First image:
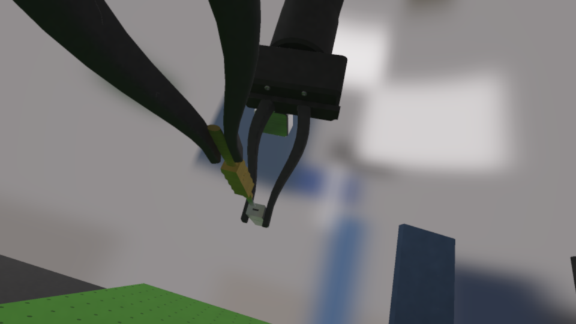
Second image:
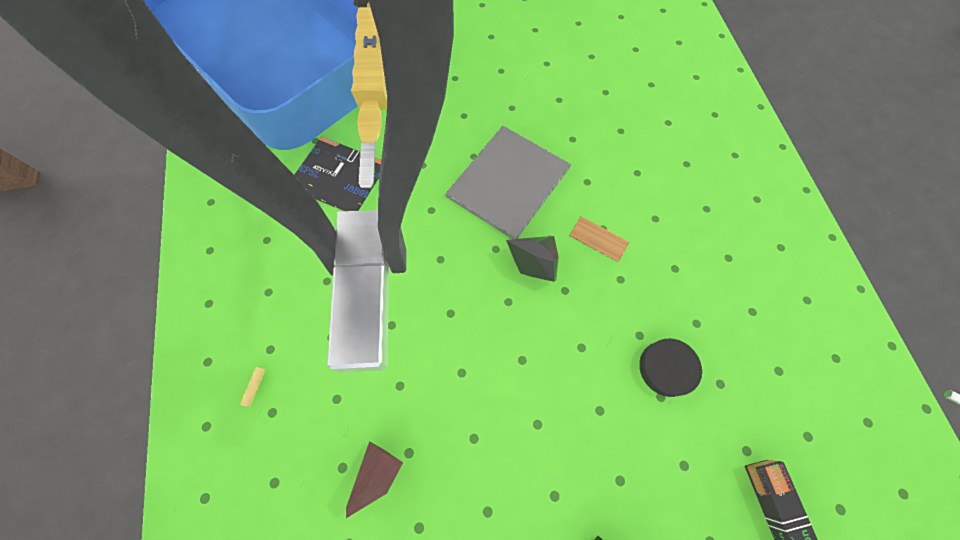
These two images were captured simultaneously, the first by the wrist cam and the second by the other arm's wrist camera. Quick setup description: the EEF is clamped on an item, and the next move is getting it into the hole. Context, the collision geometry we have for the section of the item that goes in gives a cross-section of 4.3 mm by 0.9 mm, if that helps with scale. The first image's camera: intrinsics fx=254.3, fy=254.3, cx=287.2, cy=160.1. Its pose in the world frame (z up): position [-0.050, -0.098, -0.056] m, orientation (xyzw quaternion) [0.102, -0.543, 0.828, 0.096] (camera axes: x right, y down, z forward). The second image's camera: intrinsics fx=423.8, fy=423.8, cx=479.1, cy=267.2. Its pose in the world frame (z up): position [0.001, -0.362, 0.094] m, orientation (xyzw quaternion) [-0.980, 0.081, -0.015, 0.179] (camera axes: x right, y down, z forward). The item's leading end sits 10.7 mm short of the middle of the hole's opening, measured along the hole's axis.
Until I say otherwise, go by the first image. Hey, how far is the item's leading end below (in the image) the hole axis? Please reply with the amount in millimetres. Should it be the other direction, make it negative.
-0.1
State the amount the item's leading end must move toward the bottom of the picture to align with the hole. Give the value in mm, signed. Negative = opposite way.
0.1
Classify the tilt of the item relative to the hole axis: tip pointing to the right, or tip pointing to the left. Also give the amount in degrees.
1° right
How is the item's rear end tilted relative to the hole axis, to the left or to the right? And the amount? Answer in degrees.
1° left
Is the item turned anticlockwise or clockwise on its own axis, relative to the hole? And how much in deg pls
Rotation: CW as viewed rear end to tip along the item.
Hard to tell from this view: probably between 9° clockwise and 27° anticlockwise. A closer look or another angle would help.
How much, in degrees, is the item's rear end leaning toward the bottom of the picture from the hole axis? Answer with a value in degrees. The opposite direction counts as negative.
-6
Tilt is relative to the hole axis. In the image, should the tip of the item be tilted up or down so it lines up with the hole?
up
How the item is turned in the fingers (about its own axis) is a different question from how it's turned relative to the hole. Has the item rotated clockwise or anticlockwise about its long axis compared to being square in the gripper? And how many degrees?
Unclear from this view: probably between 26° clockwise and 10° anticlockwise. I'd look again from closer, or from another side.
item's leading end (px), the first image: [253, 206]
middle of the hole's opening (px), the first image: [255, 209]
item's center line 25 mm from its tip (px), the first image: [246, 192]
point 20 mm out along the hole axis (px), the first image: [250, 202]
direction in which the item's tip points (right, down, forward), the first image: [0.07, 0.51, 0.85]
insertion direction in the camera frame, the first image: [0.05, 0.42, 0.91]
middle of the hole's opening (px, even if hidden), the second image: [364, 218]
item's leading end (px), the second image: [365, 187]
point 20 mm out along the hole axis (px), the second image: [366, 161]
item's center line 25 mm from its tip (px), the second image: [370, 116]
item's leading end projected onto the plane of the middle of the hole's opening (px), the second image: [364, 218]
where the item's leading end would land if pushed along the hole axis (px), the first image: [255, 209]
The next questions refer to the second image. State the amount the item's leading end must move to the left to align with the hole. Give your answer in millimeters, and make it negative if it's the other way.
0.1
